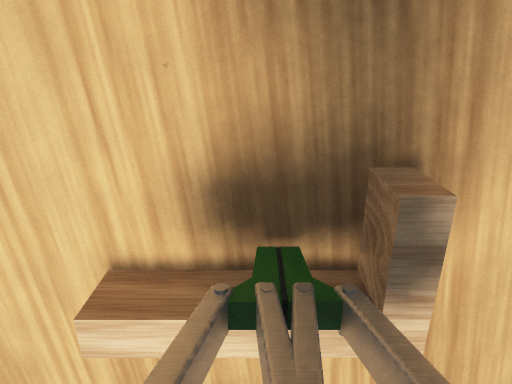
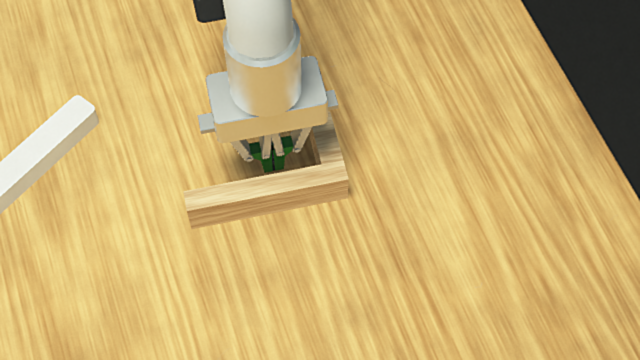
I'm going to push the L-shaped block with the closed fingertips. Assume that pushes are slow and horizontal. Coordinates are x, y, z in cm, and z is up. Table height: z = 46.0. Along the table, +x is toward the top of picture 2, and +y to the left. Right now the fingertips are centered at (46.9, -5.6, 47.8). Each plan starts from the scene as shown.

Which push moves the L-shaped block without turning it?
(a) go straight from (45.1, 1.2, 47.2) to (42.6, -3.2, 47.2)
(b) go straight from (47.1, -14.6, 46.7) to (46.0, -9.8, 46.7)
(b)
